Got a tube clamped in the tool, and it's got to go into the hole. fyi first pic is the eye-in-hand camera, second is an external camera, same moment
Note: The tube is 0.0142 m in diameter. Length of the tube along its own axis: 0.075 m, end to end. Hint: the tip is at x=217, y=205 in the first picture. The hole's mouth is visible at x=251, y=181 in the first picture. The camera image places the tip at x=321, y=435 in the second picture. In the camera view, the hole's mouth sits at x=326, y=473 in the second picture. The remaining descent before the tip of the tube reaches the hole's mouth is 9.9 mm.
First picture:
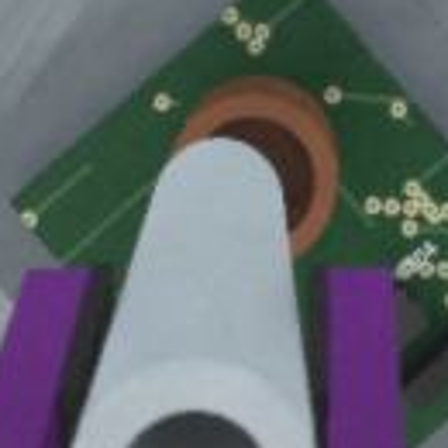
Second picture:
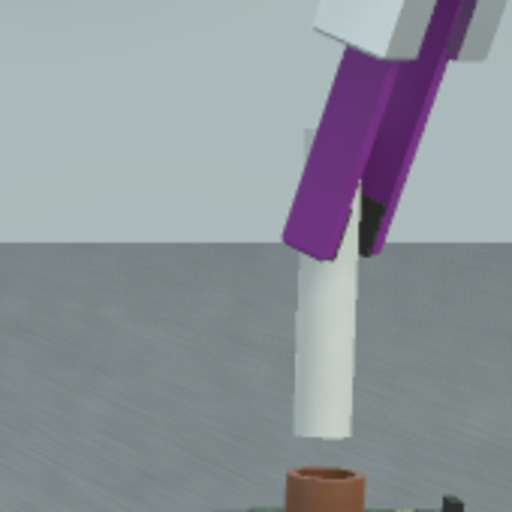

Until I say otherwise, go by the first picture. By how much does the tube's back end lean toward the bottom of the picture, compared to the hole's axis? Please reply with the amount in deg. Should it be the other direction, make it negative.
-3
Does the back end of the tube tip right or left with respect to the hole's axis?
right
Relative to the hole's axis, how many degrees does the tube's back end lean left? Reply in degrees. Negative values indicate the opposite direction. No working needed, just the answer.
-4
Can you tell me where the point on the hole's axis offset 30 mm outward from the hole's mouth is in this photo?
x=232, y=262
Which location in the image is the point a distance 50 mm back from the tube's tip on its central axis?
x=204, y=351
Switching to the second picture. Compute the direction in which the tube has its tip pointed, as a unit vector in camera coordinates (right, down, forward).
[-0.03, 0.99, 0.11]
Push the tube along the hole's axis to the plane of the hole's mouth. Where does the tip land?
x=319, y=474
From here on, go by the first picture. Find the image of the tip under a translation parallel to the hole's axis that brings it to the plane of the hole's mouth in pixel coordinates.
x=225, y=182
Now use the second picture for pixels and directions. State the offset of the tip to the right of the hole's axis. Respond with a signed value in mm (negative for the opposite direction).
-2
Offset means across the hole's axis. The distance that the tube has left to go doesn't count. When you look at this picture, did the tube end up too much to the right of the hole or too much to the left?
left
